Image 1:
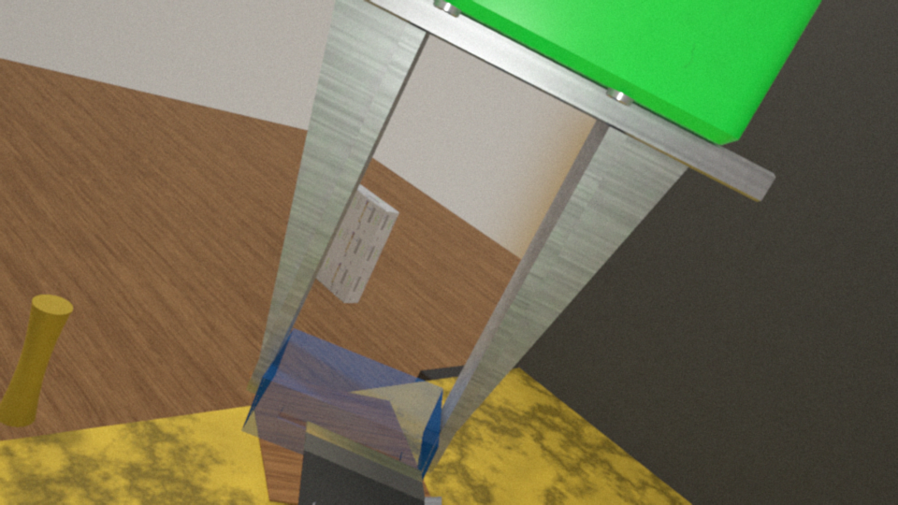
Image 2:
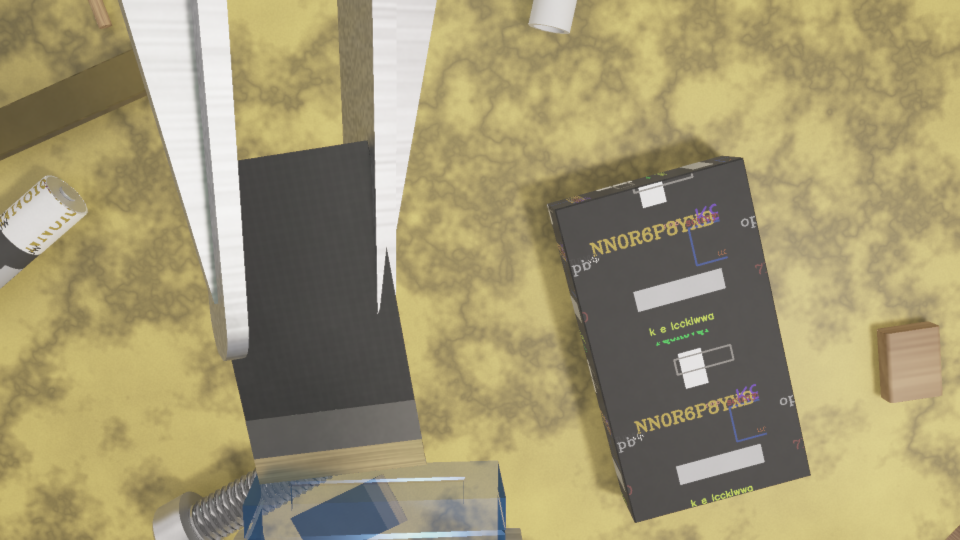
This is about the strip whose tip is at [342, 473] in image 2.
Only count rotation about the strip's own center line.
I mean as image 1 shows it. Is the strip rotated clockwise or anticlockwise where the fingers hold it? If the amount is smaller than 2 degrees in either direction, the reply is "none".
Clockwise
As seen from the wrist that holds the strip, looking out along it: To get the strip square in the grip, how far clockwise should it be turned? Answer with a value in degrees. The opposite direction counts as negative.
-32
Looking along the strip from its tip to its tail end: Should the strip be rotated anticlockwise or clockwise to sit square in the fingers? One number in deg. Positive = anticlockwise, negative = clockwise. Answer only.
-32
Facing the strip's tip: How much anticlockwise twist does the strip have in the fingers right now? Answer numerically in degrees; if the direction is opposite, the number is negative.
+32
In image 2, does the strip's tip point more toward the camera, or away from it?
Away
